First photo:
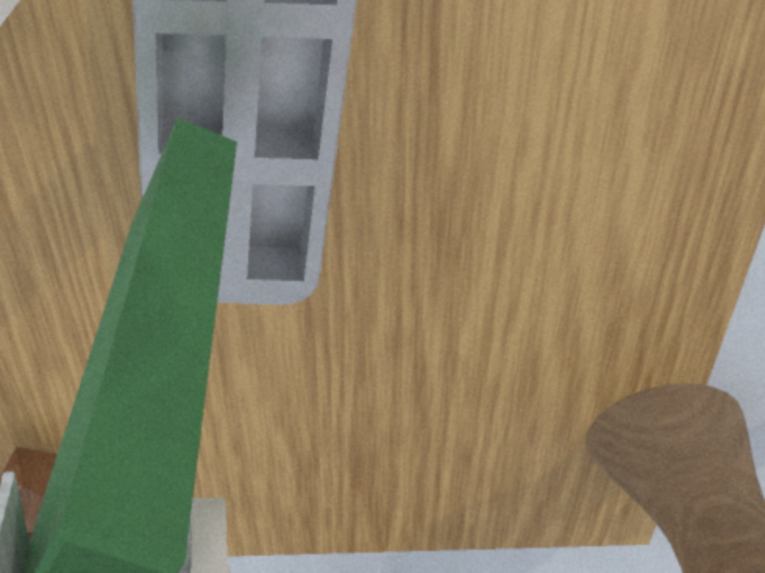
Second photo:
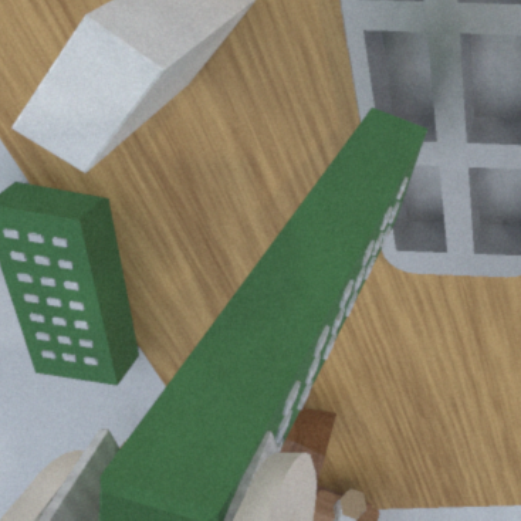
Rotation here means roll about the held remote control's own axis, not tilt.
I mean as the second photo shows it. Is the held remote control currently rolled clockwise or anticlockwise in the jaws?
clockwise

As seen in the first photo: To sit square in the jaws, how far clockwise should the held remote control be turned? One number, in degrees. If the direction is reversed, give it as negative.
-21
